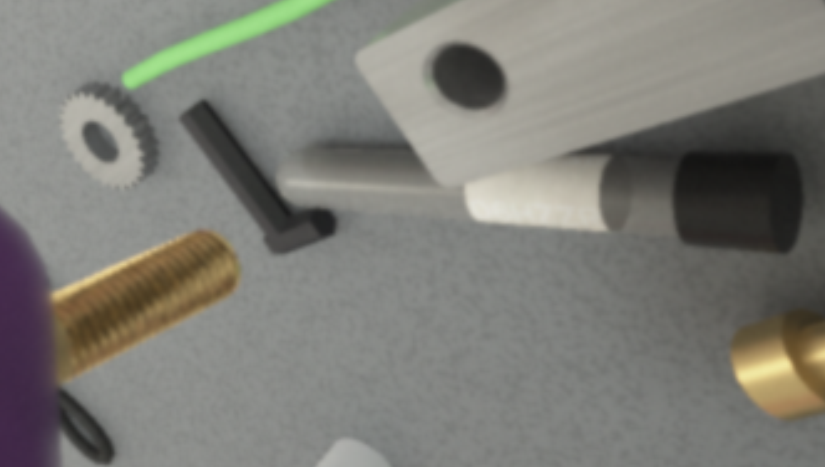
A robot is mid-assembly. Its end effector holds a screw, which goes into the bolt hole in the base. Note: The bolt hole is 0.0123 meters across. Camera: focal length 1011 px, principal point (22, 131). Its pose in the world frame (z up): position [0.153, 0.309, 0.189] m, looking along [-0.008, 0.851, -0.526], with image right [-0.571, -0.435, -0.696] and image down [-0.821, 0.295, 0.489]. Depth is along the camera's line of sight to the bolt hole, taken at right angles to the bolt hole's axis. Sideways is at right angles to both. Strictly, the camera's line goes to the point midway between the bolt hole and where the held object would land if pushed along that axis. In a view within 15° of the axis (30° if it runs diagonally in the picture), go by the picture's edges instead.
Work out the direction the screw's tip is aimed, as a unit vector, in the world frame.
[-0.25, 0.14, -0.96]

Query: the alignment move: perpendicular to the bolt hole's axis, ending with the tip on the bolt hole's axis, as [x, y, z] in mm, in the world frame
[0.1, -23.8, 0.0]

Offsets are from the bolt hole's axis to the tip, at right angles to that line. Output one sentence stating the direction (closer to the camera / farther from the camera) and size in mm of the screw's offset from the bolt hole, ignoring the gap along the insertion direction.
The screw is 22.8 mm farther from the camera.

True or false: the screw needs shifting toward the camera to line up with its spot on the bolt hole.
True

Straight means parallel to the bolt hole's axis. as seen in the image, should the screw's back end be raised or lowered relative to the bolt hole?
it should be lowered.

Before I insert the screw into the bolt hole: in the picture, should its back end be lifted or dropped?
Dropped

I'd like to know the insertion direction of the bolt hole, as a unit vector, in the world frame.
[0.00, 0.00, -1.00]

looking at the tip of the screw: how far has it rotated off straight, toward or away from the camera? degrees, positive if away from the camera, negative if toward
+12.0°

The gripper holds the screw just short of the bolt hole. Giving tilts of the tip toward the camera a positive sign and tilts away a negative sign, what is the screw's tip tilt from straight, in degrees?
-12.0°

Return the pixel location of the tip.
(213, 262)

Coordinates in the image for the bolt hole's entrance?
(464, 80)

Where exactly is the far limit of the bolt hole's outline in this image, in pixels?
(442, 101)

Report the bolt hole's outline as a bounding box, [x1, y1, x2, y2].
[428, 47, 501, 113]

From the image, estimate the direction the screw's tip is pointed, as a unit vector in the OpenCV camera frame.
[0.75, -0.23, 0.62]

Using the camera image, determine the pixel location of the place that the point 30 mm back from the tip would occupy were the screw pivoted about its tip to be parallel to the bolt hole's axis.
(90, 377)

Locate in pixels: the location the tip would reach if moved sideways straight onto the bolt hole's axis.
(312, 231)

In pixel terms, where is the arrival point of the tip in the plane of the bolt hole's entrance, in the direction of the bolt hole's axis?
(361, 124)
